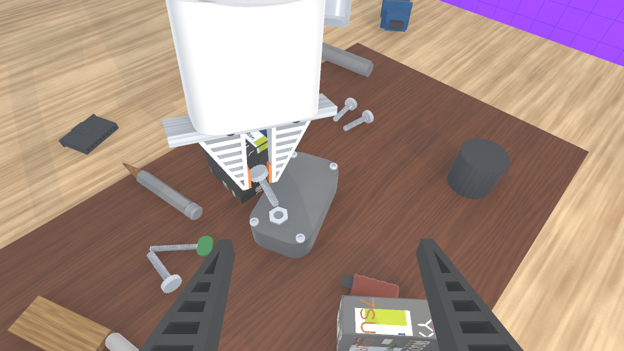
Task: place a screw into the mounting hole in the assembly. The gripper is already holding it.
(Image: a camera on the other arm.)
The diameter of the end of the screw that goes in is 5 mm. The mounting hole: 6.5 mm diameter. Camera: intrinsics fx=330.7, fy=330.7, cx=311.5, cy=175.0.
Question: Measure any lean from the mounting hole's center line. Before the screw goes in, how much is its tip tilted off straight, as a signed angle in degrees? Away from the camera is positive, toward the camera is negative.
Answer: -13°
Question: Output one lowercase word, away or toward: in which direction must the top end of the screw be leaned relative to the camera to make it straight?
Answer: toward
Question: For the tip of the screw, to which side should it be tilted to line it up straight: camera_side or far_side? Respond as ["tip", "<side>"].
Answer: ["tip", "far_side"]
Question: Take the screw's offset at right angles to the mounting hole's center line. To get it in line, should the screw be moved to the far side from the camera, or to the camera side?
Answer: To the camera side, 4.7 mm.
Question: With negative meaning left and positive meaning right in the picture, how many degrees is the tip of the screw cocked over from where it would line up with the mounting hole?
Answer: 16°
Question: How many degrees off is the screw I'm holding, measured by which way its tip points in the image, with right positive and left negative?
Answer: 16°
